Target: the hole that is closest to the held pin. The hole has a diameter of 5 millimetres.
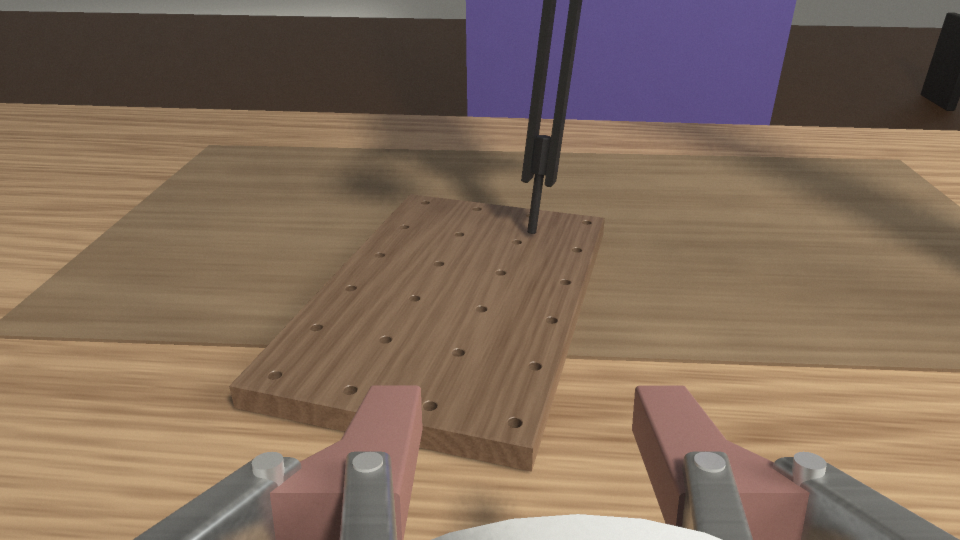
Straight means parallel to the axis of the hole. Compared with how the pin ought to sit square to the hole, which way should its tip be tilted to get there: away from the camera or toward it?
Away from the camera
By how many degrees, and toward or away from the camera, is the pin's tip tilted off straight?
8 degrees, toward the camera.
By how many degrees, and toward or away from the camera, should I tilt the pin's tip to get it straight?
8 degrees, away from the camera.
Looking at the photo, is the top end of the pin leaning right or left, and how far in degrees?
Right, 5°
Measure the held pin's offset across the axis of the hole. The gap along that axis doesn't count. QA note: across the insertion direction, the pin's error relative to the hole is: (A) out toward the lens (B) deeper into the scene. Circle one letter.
B
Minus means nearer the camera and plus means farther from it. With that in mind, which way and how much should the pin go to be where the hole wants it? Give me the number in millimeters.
-5.7 mm
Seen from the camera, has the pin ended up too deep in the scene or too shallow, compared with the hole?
Too deep
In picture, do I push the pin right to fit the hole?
No
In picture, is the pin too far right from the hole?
Yes
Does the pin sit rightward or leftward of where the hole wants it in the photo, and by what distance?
Rightward, 7.4 mm
